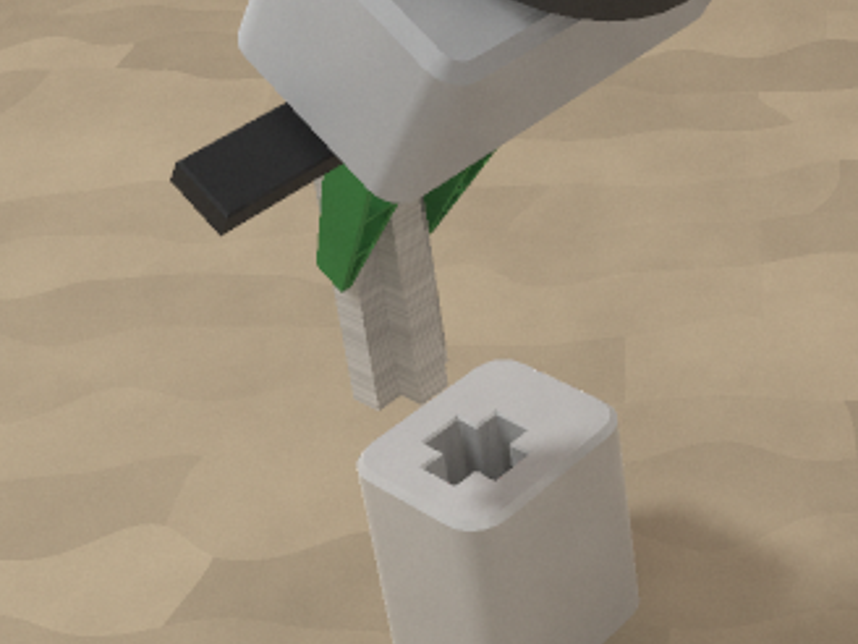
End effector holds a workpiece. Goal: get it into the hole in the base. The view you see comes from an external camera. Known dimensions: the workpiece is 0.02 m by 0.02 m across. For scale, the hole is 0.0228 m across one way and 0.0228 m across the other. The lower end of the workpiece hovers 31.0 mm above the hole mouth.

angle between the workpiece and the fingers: 34°
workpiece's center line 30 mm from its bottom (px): (381, 260)
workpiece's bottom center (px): (401, 379)
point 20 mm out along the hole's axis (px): (464, 376)
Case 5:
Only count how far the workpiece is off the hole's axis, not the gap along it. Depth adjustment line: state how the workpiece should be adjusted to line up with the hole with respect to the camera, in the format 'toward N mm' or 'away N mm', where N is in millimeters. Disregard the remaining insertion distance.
away 12 mm
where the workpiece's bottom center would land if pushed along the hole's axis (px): (422, 493)
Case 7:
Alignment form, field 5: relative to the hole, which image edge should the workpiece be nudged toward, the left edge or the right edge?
Right edge
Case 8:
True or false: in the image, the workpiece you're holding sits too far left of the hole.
True
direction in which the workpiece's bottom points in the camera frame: [0.04, 0.90, 0.44]
